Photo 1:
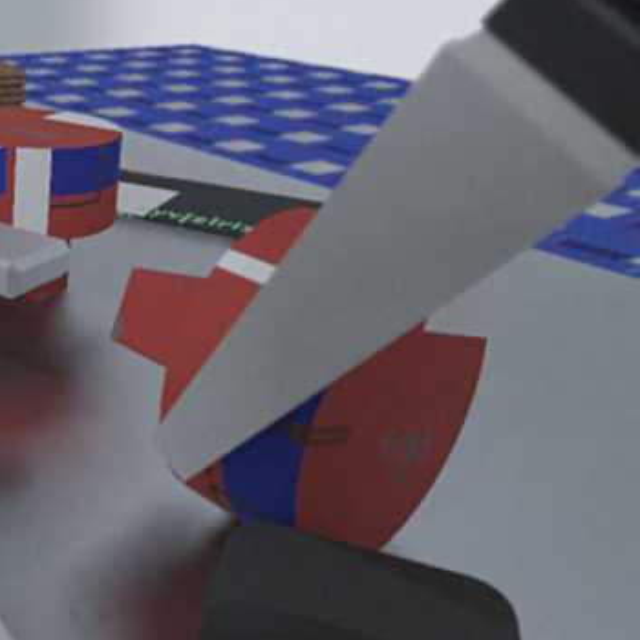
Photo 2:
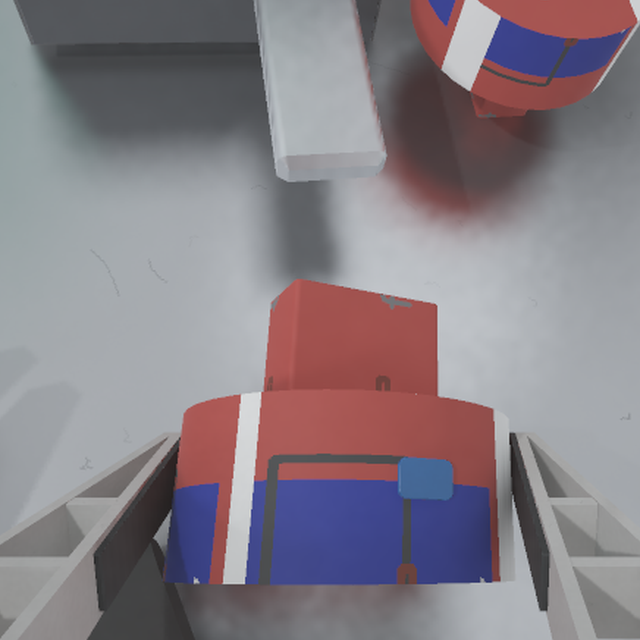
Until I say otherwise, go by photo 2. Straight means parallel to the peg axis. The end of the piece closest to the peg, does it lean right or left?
It leans right.
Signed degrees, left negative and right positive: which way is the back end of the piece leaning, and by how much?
-11°
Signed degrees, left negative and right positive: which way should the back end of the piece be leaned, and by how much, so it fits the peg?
+11°
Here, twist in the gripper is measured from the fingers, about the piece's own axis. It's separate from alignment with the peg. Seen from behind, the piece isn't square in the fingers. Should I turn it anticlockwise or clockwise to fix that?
anticlockwise
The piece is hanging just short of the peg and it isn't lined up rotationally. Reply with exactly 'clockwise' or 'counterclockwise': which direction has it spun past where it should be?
clockwise
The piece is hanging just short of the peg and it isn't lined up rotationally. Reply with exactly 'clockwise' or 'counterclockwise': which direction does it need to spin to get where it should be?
counterclockwise
